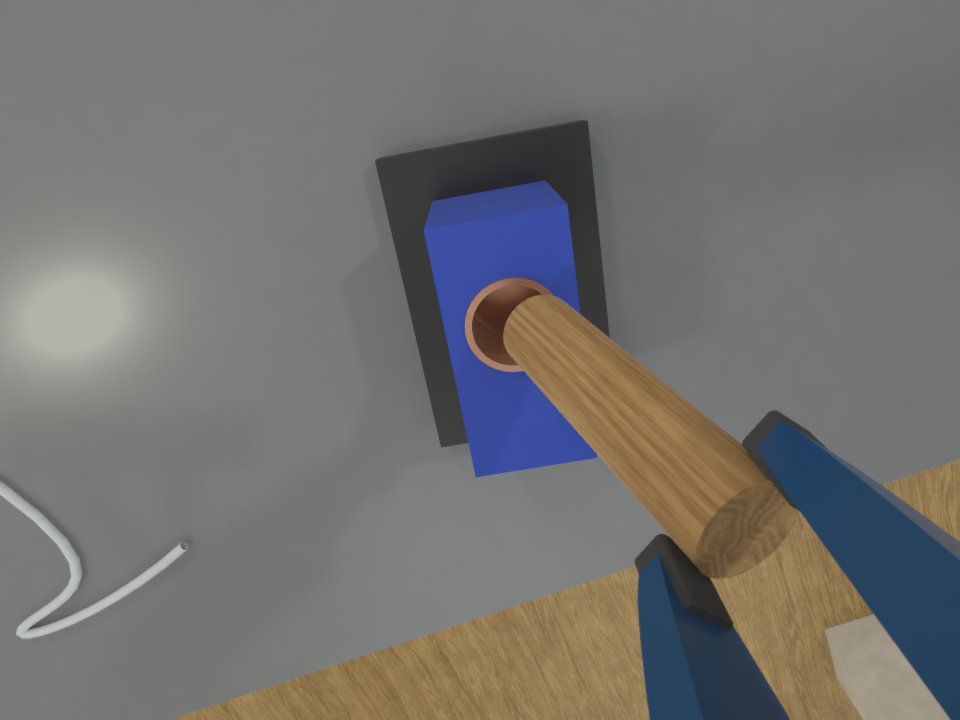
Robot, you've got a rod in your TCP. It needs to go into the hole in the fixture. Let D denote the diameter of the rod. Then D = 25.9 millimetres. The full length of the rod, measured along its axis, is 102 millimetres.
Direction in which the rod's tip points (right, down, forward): [-0.35, -0.45, 0.82]

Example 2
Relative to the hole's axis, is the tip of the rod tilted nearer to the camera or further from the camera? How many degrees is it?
Nearer, 11°
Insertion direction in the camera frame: [-0.02, -0.39, 0.92]
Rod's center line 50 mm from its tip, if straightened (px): (558, 394)

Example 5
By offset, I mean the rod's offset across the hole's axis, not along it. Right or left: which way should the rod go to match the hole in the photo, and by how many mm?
Left, 7.8 mm

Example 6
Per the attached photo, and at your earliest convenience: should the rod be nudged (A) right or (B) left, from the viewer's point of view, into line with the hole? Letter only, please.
B
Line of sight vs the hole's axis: 20°
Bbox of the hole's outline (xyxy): [471, 285, 556, 365]

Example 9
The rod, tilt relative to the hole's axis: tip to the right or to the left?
Left
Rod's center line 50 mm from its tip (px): (616, 404)

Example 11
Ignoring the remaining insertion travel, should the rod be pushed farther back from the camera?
Yes.
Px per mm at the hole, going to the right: 2.8
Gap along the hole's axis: 12.3 mm
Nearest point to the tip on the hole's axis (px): (516, 338)
